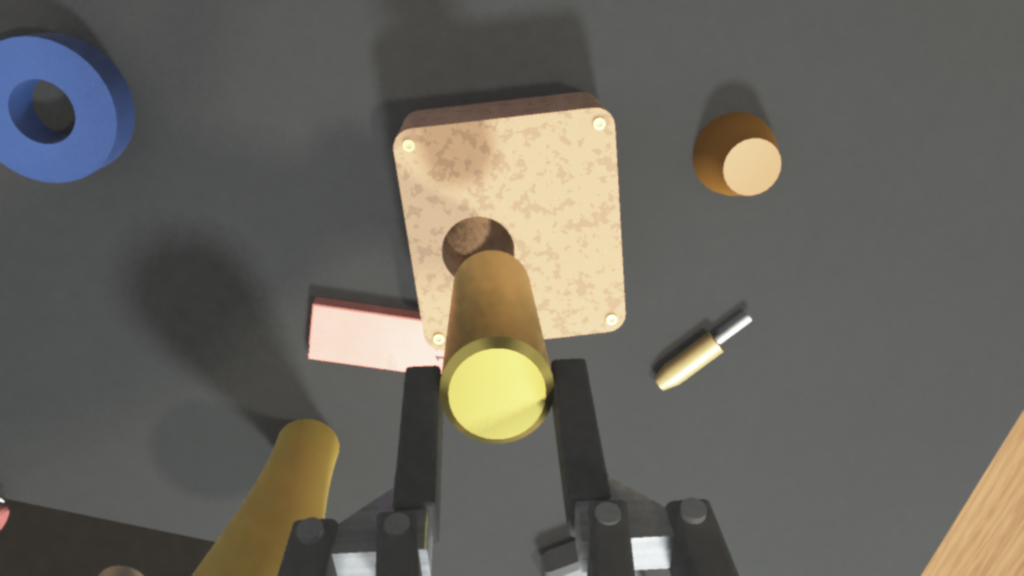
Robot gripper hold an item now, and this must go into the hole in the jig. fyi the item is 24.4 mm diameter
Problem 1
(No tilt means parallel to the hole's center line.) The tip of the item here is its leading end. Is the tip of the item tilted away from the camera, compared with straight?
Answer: Yes
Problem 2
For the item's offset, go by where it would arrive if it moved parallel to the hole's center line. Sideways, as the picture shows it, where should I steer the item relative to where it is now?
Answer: Further left
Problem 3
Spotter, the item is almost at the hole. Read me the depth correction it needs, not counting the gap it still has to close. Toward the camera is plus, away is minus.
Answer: -3 mm
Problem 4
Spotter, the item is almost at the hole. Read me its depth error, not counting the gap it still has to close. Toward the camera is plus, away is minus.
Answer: +3 mm
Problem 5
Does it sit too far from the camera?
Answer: No.
